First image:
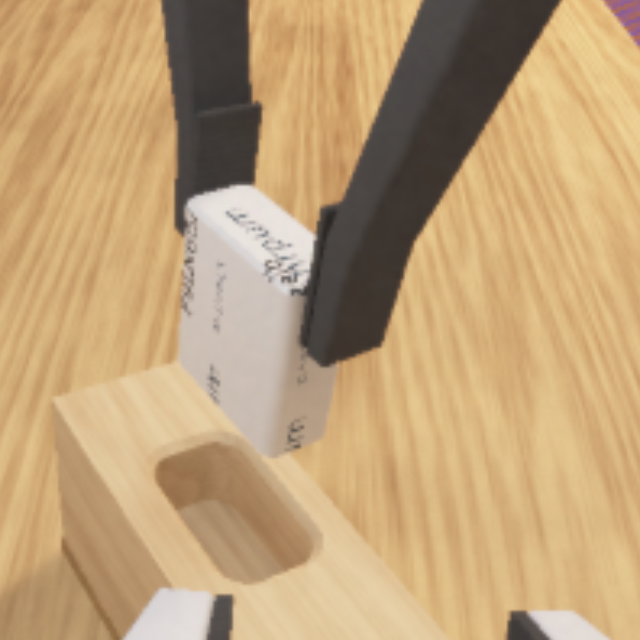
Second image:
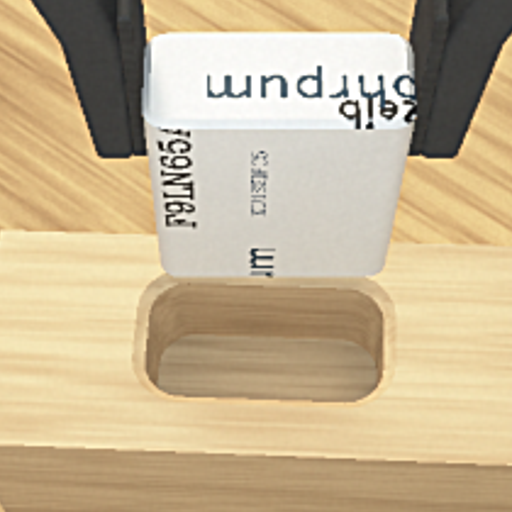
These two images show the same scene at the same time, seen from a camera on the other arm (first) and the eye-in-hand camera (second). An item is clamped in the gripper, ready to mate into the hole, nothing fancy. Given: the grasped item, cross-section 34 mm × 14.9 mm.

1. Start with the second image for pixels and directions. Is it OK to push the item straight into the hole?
No. Turn the item 3° clockwise, as seen from its back end. Then guide it straight in.
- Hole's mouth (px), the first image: [231, 502]
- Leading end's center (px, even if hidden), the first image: [249, 397]
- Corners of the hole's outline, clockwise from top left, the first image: [143, 458], [229, 429], [326, 548], [234, 587]
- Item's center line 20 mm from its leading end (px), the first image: [258, 315]
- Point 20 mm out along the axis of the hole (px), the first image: [238, 434]
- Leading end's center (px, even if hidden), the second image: [272, 237]
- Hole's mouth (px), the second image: [264, 336]
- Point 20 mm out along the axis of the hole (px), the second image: [262, 276]
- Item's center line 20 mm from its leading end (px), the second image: [275, 160]
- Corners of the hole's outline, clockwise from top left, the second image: [151, 276], [385, 284], [384, 399], [139, 390]
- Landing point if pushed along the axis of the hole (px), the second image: [274, 334]
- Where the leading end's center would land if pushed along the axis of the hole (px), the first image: [237, 506]
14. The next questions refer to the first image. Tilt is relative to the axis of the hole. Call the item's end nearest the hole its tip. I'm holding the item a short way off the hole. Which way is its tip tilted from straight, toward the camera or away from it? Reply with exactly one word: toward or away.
away
